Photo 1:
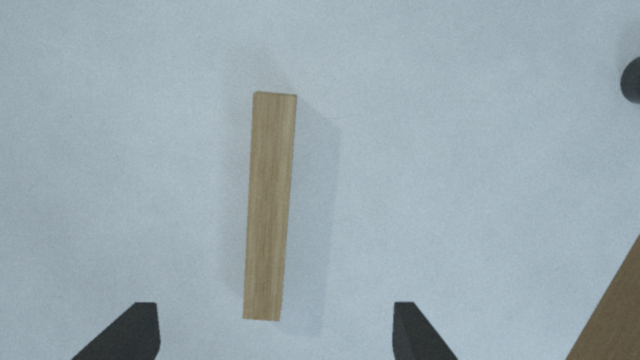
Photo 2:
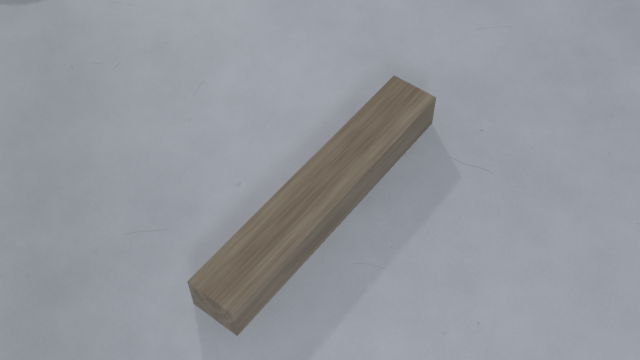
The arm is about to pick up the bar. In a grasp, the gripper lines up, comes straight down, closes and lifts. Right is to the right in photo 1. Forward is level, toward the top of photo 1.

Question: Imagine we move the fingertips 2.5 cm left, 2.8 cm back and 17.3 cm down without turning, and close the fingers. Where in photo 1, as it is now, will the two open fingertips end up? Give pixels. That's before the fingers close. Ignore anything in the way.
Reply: [217, 206] and [307, 206]

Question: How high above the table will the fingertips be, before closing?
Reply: 0.7 cm

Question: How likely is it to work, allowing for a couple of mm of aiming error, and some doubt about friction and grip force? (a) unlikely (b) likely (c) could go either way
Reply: b

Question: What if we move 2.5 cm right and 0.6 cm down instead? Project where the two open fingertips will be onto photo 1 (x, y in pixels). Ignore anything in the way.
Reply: [261, 309] and [481, 308]

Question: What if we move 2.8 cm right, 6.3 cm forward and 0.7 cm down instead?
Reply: [261, 68] and [517, 69]

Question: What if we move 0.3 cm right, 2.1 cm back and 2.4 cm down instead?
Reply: [201, 334] and [385, 333]
